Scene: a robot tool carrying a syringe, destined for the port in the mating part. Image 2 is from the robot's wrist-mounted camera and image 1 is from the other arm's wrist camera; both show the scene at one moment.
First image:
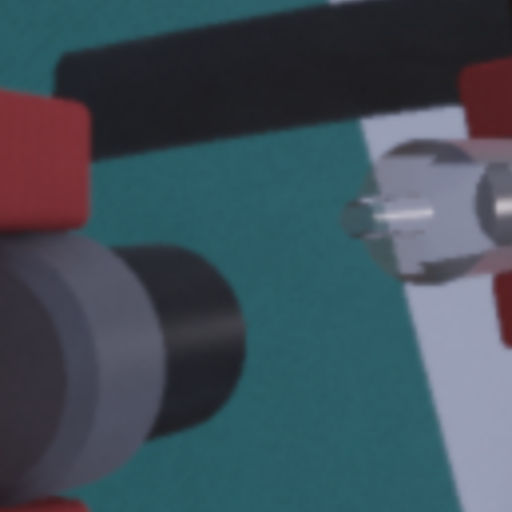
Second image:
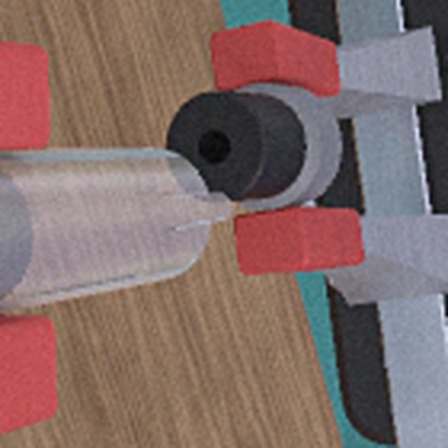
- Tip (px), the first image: (357, 219)
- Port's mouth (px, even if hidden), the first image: (164, 337)
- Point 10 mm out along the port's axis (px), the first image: (227, 325)
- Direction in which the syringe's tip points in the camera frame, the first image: [-0.45, 0.05, -0.89]
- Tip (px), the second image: (219, 207)
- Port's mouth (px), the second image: (214, 146)
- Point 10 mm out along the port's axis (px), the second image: (177, 147)
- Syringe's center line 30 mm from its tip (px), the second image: (75, 222)
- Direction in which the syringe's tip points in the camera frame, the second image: [0.44, -0.03, 0.90]
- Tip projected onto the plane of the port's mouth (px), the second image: (282, 201)
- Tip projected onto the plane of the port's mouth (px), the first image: (257, 227)
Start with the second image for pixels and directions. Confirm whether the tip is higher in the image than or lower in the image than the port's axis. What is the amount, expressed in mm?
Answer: Lower, 7.0 mm
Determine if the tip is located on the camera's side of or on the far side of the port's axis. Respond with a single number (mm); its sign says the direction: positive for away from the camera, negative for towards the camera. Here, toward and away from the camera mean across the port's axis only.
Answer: -8.8
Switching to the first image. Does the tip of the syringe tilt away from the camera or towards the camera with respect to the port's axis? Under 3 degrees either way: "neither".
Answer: neither
